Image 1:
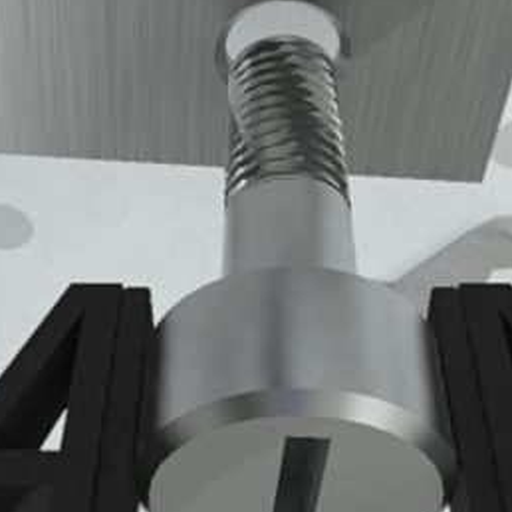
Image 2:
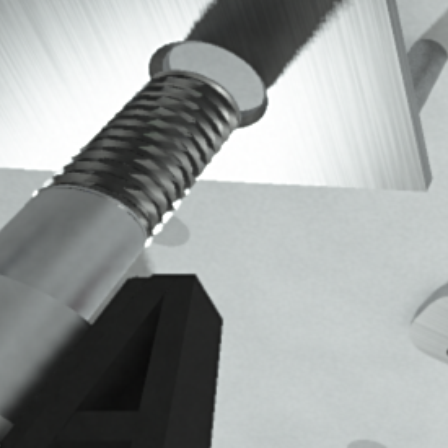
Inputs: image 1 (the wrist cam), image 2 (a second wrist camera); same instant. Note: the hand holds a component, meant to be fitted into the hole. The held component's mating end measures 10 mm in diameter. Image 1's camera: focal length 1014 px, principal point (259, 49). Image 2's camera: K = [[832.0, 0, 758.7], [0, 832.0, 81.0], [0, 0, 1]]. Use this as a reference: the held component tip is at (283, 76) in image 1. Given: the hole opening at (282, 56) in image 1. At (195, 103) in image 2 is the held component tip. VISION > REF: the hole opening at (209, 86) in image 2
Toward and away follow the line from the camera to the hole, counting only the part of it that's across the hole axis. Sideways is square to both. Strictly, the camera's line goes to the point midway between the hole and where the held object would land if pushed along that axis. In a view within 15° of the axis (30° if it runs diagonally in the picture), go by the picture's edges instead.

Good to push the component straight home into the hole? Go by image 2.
Yes. It's lined up and straight, so guide it straight in.
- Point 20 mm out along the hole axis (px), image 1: (287, 214)
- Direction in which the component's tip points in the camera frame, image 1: [0.00, -0.60, 0.80]
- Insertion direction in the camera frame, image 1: [0.00, -0.60, 0.80]
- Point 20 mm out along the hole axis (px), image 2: (94, 217)
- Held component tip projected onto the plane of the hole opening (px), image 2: (209, 87)
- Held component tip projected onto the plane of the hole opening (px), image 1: (282, 57)
